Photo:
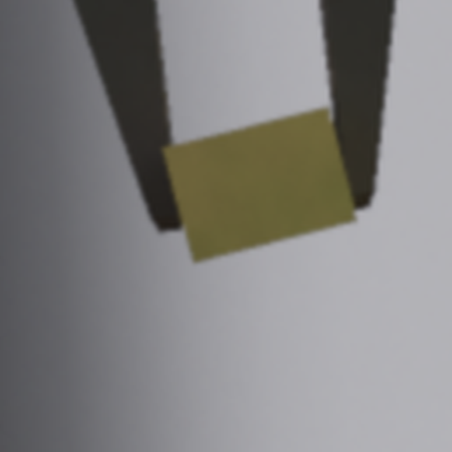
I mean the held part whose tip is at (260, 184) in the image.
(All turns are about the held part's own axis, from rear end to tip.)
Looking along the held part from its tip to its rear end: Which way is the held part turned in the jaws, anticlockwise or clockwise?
anticlockwise
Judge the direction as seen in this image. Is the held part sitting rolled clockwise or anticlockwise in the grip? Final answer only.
anticlockwise
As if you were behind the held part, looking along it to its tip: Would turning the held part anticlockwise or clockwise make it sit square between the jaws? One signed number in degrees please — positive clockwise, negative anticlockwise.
-8
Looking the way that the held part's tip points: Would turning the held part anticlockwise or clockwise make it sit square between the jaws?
anticlockwise
